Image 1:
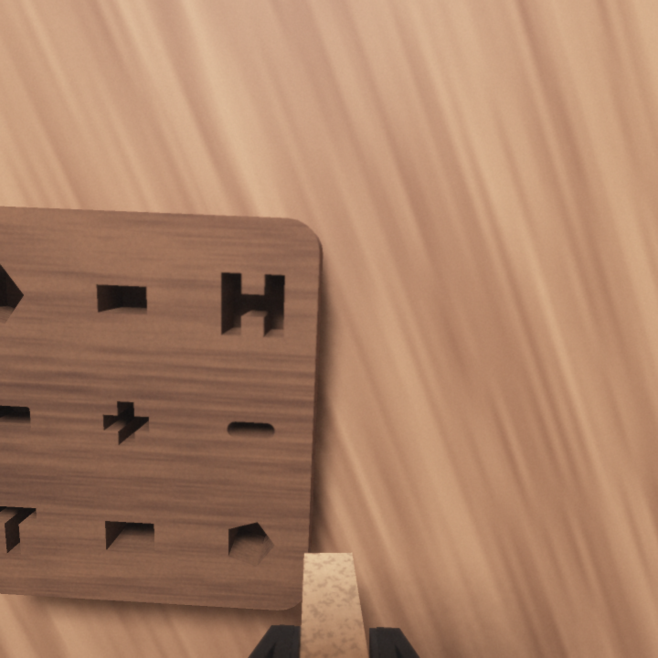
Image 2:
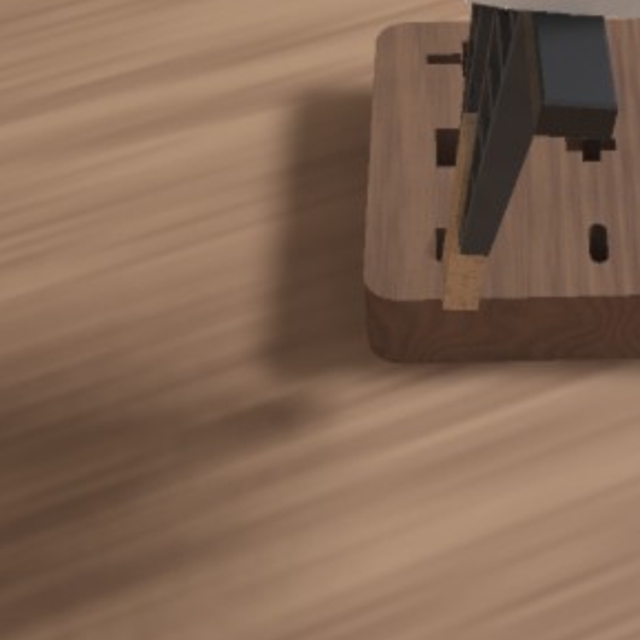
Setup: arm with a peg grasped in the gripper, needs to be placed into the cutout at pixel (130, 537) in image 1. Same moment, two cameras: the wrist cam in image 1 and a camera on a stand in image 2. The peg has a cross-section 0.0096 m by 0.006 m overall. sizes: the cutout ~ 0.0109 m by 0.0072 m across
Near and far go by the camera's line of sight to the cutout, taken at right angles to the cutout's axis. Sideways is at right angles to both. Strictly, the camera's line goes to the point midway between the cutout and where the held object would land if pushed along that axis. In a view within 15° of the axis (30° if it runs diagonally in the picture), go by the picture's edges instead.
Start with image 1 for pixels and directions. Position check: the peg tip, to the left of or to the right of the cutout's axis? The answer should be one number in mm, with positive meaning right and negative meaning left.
+41
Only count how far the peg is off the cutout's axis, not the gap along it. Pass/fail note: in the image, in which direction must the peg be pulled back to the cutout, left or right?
Left
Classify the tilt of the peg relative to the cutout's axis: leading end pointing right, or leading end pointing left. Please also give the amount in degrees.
1 degree left
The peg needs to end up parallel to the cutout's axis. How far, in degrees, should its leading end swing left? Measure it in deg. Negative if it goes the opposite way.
-1
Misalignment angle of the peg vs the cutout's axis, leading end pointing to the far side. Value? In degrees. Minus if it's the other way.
+8
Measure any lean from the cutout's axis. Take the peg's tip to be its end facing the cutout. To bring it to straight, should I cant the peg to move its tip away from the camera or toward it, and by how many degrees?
Tip toward the camera, 8°
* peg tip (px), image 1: [328, 566]
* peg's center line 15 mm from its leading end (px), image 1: [331, 619]
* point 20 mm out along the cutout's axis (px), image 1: [75, 609]
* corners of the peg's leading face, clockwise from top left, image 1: [304, 552], [351, 552], [351, 580], [304, 581]
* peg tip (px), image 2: [459, 288]
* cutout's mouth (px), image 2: [453, 147]
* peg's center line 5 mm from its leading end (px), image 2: [462, 269]
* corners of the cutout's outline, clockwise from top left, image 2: [435, 128], [472, 127], [472, 166], [434, 167]
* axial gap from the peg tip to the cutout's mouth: 7 mm
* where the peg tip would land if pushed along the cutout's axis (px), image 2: [459, 317]
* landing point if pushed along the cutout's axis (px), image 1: [329, 543]
